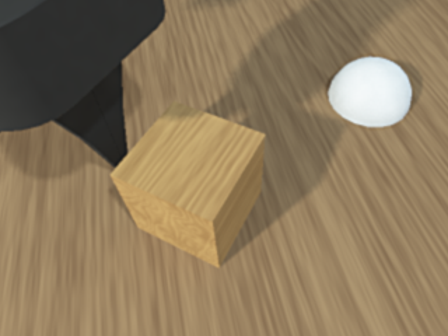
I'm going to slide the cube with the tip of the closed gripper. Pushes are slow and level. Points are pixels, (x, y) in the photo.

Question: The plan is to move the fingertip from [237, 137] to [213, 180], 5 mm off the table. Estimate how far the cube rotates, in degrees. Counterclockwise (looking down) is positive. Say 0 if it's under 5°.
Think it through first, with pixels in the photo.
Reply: In the photo, it goes mostly down.
The center of mass is at [196, 184]. Projected to the push's height, it's at [200, 205].
The push's line passes through the center of mass.
Pushing down, through the center of mass, slides it with almost no turn.
Answer: 0
